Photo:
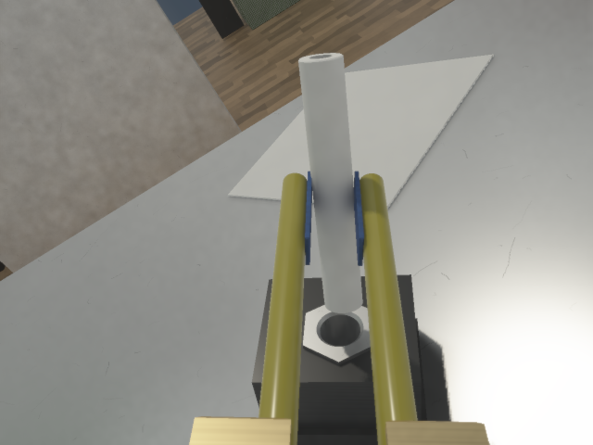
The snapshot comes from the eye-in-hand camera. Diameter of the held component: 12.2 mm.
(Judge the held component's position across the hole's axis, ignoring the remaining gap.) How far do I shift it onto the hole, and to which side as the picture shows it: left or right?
2.2 mm to the left

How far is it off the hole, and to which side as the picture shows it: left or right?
2.2 mm to the right

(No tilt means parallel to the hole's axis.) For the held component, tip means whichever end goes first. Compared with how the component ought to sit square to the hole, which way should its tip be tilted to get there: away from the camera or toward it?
Away from the camera

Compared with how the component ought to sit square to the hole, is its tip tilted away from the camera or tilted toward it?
Toward it
